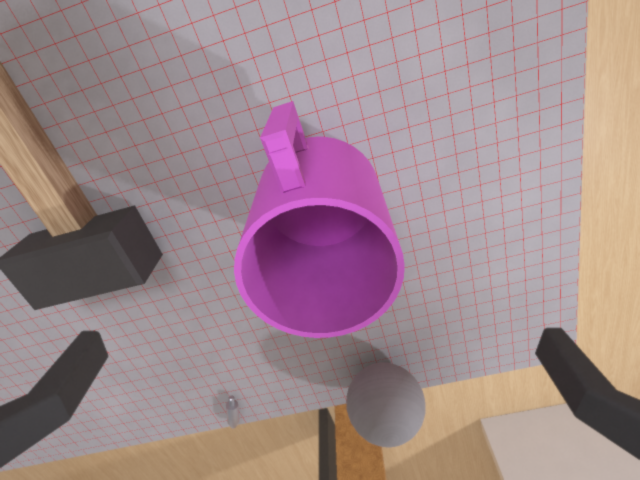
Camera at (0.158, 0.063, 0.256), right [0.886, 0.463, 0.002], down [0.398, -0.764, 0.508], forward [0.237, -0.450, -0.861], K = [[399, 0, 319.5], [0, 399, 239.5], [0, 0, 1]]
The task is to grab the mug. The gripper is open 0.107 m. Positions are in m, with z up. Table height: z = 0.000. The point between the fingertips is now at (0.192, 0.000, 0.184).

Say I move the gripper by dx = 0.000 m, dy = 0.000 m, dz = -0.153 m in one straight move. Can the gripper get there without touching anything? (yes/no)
no
